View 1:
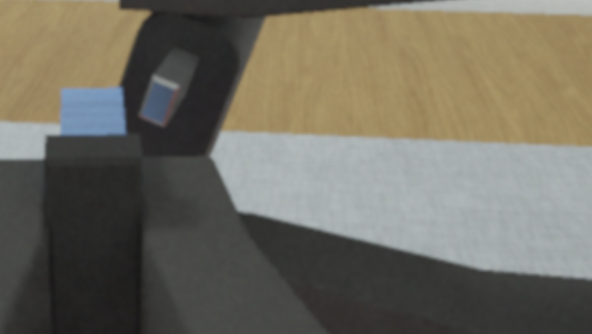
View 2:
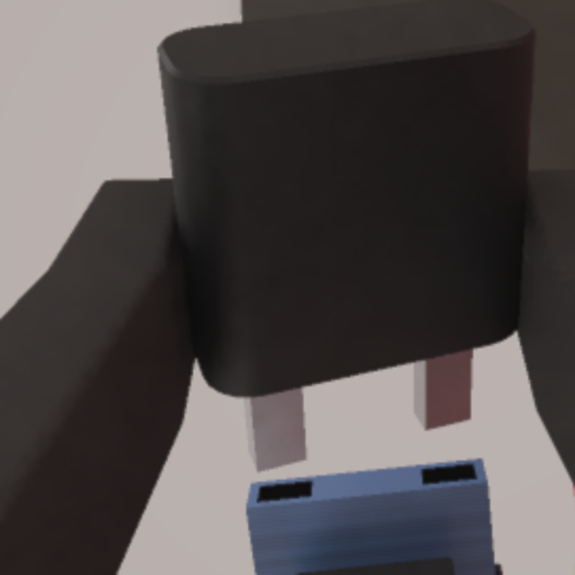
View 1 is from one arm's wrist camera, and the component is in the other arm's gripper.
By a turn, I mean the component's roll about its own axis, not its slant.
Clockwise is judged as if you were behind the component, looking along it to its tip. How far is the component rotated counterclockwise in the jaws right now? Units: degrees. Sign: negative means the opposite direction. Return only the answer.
18

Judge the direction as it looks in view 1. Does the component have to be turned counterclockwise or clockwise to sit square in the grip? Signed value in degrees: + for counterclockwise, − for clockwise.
18

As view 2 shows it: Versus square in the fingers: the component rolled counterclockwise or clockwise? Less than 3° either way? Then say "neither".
counterclockwise

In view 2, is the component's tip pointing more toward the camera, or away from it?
away
